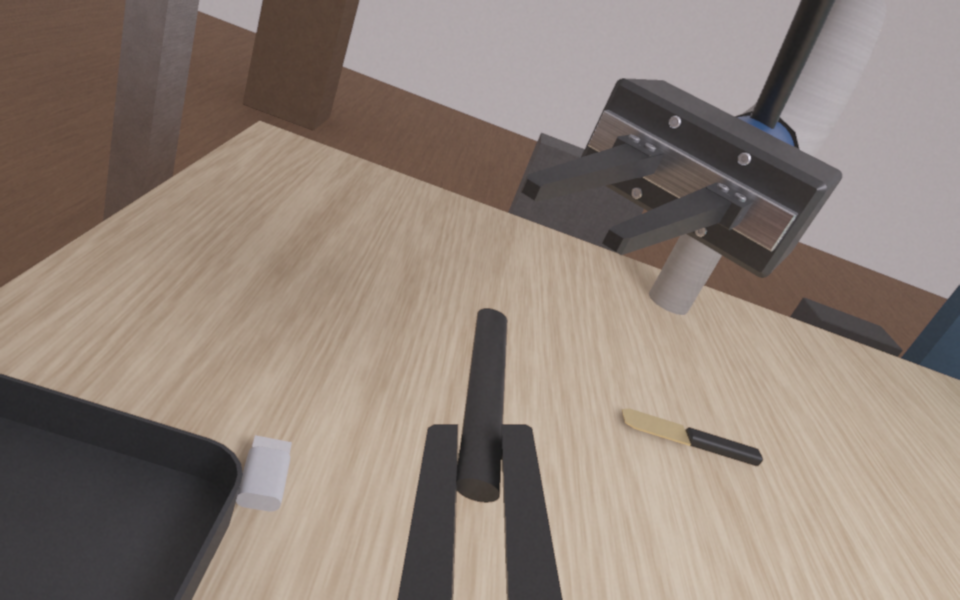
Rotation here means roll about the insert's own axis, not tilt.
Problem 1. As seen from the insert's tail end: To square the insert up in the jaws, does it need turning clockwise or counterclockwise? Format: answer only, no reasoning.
Counterclockwise

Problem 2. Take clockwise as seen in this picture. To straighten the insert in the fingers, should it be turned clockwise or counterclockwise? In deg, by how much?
Counterclockwise, 20 degrees

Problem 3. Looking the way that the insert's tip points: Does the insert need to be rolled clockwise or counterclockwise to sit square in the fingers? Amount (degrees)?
Counterclockwise, 20 degrees

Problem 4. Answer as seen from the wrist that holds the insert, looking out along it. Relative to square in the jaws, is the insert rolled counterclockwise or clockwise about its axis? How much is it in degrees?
Clockwise, 20 degrees
